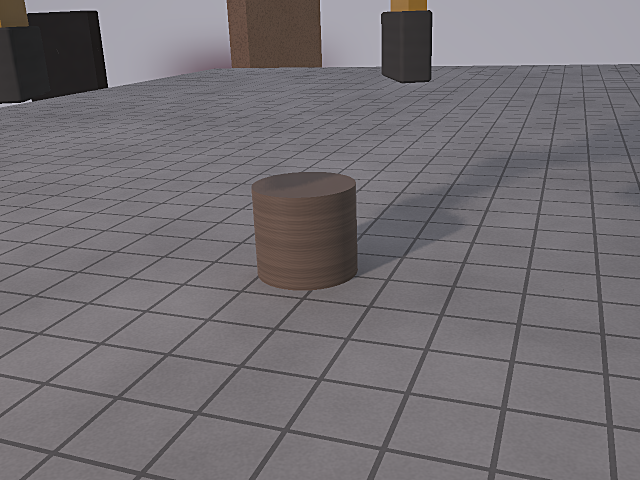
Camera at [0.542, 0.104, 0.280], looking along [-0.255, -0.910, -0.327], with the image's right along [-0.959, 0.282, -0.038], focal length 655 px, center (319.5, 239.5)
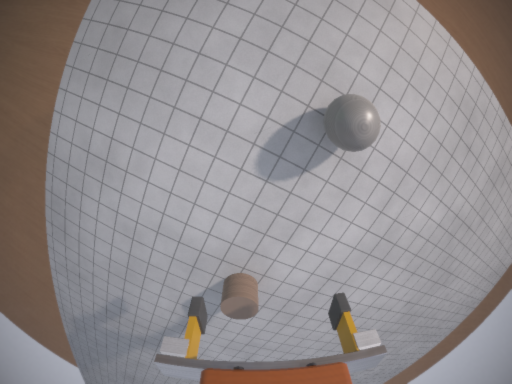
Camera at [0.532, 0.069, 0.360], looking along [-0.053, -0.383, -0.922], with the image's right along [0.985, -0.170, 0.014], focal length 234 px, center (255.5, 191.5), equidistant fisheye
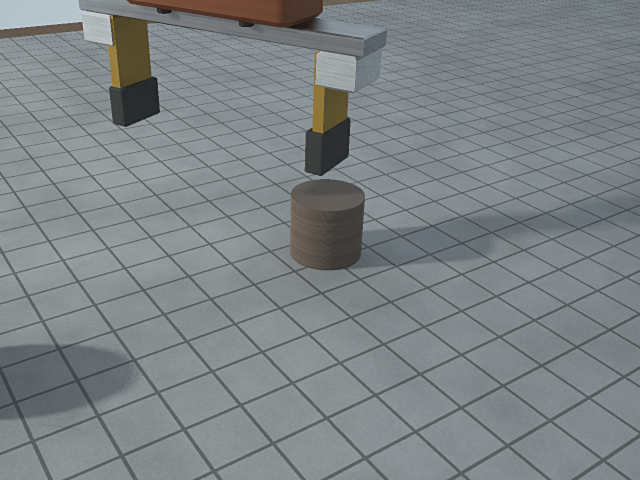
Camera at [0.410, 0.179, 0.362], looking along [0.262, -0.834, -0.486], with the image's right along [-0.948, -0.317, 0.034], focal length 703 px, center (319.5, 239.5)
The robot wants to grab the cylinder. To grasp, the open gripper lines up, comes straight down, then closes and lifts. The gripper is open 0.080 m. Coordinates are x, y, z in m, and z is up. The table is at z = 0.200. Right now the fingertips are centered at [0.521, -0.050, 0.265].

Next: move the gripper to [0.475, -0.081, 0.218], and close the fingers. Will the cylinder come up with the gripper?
Yes

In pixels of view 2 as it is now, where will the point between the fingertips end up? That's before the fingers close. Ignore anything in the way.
[218, 293]

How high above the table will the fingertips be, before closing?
0.018 m

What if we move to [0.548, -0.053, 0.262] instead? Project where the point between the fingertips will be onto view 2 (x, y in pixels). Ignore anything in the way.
[310, 301]

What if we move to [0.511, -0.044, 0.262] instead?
[251, 301]

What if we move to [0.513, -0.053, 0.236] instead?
[256, 281]

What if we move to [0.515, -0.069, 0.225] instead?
[261, 285]

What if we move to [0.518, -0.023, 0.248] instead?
[256, 261]

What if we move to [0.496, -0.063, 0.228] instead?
[236, 286]

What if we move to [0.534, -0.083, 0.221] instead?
[286, 290]

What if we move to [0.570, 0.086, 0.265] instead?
[337, 48]
